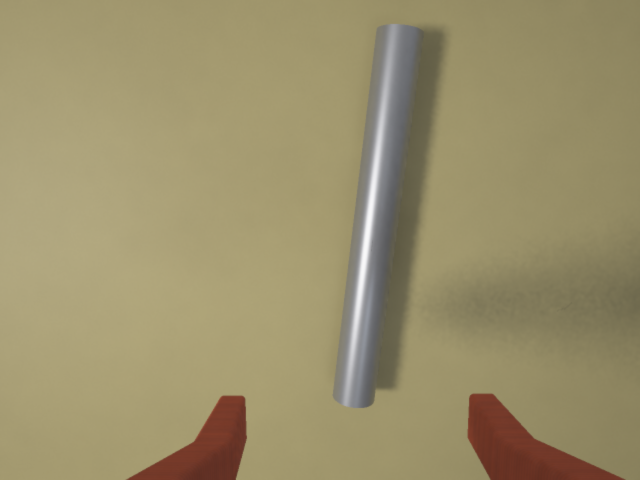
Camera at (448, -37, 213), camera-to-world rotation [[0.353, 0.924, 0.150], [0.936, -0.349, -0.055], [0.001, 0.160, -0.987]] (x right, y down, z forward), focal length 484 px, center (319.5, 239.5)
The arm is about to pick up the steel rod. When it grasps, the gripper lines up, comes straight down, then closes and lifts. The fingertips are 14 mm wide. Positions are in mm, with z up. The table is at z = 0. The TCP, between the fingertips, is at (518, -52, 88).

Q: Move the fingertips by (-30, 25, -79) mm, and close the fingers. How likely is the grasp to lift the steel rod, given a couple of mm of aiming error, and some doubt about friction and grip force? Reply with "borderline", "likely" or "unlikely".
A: borderline
